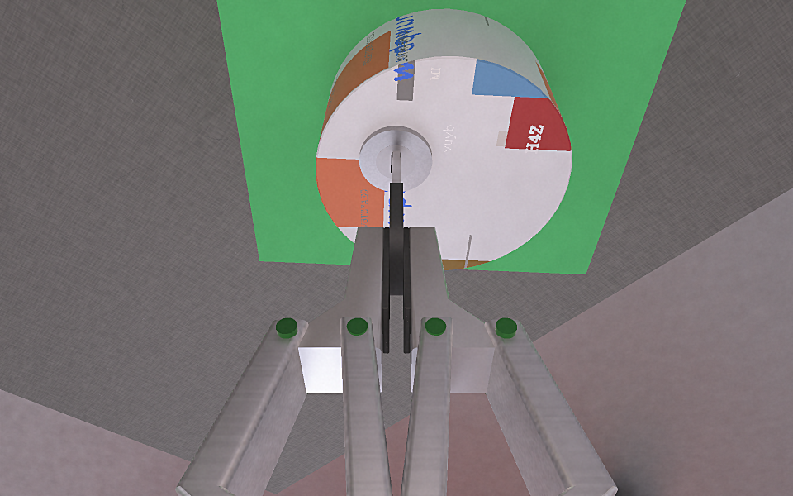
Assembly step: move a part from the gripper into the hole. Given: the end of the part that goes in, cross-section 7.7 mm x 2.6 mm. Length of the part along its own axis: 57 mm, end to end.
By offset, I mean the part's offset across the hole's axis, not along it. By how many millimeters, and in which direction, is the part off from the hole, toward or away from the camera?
4.1 mm toward the camera
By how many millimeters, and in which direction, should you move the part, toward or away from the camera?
4.1 mm away from the camera
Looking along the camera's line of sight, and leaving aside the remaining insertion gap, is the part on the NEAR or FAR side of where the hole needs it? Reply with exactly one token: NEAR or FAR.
NEAR
